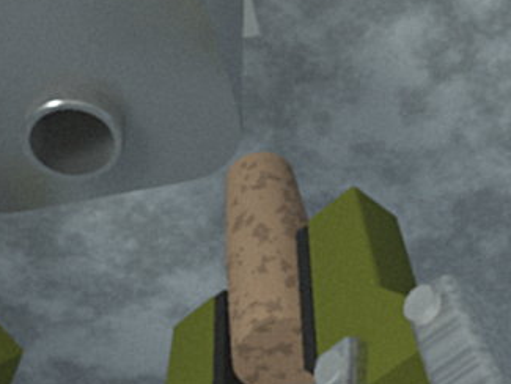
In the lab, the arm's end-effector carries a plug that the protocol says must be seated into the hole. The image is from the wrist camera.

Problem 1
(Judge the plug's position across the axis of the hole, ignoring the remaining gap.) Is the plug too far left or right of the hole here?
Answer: right

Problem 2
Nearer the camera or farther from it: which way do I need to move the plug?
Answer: Farther from it.

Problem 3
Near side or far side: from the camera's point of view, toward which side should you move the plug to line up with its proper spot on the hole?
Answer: Far side

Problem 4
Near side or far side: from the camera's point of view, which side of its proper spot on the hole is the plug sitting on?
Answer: Near side

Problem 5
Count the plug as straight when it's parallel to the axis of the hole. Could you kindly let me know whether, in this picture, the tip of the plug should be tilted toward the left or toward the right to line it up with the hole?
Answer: The tip should be tilted toward the right.

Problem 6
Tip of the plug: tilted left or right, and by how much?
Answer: Left by 5.2°

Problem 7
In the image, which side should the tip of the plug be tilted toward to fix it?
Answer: Right
